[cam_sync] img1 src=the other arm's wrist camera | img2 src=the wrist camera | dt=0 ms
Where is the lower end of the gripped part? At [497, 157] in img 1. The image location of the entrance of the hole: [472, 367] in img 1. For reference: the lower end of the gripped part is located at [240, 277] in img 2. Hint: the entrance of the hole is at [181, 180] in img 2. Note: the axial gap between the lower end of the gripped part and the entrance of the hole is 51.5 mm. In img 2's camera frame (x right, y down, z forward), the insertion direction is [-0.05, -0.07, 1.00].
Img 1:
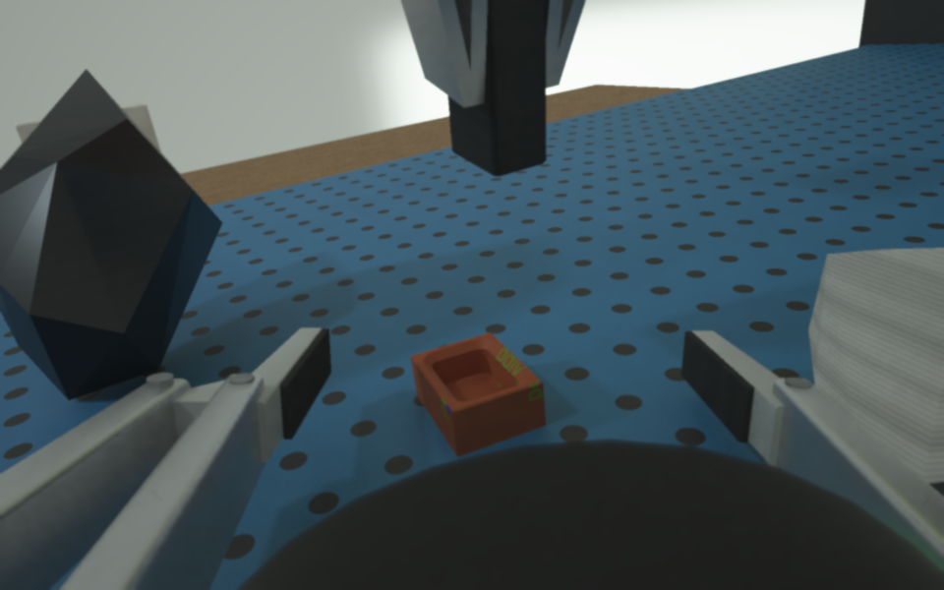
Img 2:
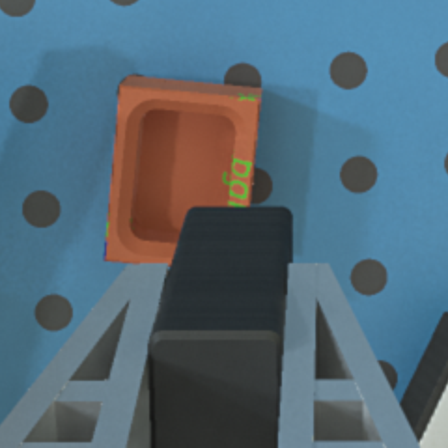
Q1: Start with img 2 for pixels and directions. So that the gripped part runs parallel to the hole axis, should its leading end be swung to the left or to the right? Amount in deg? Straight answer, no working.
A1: left, 2°
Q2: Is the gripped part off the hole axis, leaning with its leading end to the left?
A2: no
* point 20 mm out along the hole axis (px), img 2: [171, 208]
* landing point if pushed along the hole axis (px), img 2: [250, 190]
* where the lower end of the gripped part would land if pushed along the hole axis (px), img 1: [515, 355]
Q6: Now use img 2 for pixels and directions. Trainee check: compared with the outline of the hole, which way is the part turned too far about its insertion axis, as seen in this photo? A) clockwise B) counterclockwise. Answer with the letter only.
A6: B
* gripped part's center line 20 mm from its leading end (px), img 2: [228, 351]
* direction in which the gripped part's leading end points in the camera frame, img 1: [0.07, 0.84, 0.54]
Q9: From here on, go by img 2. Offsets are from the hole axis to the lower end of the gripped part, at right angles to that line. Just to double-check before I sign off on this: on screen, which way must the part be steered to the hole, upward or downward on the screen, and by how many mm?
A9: Upward, 2 mm
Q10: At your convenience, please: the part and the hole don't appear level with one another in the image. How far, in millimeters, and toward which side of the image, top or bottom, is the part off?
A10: Toward the bottom, 2 mm
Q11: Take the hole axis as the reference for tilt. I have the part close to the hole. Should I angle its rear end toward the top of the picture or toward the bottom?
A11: Top
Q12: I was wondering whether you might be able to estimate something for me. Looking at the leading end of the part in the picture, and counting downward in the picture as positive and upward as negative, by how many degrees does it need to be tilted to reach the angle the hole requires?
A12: +8°
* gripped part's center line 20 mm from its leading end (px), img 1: [493, 66]
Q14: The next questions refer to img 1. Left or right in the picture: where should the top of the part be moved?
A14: Left
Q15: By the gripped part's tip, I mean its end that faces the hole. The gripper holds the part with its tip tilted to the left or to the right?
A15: The tip is tilted to the left.
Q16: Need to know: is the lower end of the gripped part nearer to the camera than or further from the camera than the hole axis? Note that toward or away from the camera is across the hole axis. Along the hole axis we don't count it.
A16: further
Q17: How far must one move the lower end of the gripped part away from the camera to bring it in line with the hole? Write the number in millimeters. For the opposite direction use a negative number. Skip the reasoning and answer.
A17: -4
